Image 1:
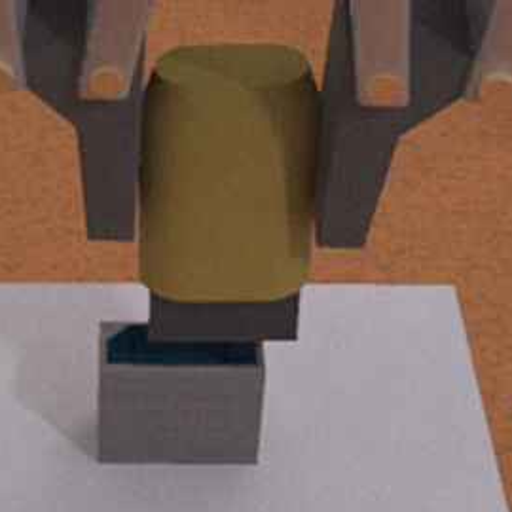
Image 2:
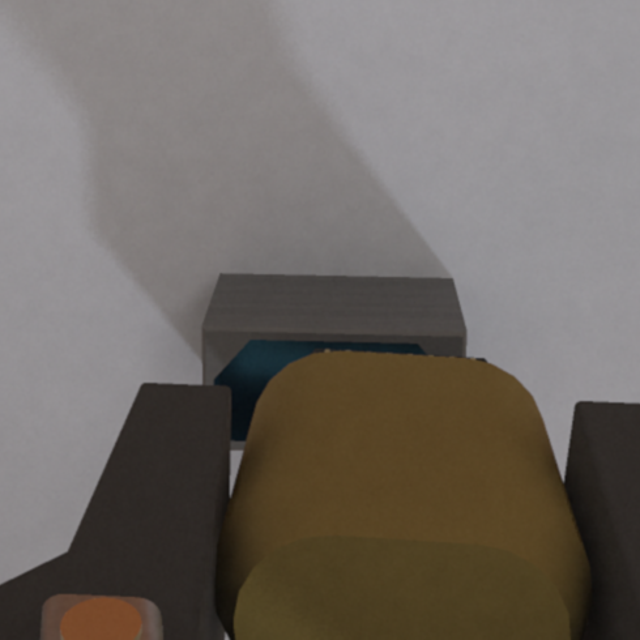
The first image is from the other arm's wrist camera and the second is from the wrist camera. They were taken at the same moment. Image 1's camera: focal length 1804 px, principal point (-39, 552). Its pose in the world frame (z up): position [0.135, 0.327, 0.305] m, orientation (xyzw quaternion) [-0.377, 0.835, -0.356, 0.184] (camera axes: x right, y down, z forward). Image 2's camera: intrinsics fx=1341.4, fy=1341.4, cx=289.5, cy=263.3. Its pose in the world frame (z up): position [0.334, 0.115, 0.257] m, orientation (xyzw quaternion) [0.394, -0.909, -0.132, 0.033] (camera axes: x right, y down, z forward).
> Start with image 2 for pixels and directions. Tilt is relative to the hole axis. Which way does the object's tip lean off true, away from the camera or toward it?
Away
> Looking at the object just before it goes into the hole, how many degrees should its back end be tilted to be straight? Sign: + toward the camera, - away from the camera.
-2°
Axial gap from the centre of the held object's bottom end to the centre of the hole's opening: 4 mm
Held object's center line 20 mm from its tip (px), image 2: (398, 482)
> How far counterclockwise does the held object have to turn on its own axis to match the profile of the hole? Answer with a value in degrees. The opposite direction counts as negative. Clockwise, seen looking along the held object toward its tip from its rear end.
1
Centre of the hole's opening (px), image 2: (332, 393)
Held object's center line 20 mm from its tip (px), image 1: (225, 216)
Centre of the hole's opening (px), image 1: (181, 344)
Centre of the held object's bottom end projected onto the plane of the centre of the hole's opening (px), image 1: (220, 342)
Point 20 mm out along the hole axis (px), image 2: (329, 475)
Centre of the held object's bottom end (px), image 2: (396, 402)
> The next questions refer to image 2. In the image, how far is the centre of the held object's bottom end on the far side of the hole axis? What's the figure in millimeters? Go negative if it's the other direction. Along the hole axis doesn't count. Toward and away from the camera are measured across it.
0
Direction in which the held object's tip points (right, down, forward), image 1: [0.06, 0.75, 0.66]
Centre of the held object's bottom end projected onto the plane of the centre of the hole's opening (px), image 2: (395, 389)
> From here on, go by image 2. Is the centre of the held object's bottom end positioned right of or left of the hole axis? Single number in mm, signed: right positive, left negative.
6
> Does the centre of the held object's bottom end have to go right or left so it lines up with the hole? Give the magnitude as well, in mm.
6 mm left
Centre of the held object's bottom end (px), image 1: (221, 324)
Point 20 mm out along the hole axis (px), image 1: (186, 240)
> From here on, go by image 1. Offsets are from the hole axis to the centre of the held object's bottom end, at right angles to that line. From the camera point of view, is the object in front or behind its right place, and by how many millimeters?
Behind, 1 mm
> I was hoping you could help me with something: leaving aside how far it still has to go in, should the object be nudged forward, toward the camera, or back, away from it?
forward
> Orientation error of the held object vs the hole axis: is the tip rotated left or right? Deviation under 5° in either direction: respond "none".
none
